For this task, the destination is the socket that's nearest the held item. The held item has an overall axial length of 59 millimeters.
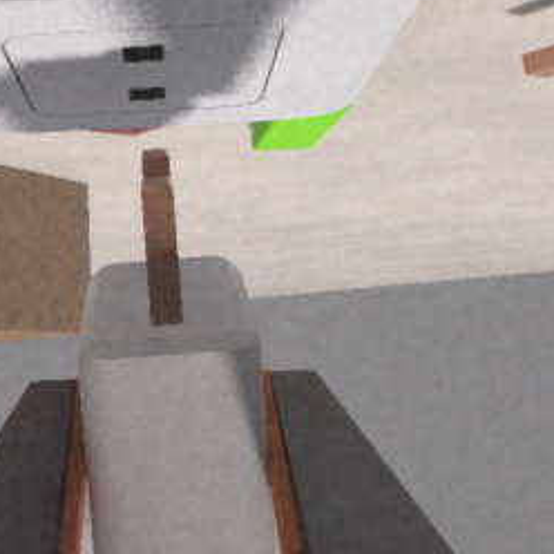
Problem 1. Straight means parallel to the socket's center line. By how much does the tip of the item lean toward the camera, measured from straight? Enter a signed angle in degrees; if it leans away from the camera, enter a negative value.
21°
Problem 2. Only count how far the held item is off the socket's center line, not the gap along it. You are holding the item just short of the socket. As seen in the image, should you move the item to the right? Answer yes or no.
No
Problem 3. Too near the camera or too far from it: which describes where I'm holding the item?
Too near the camera.
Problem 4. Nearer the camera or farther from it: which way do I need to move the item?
Farther from it.
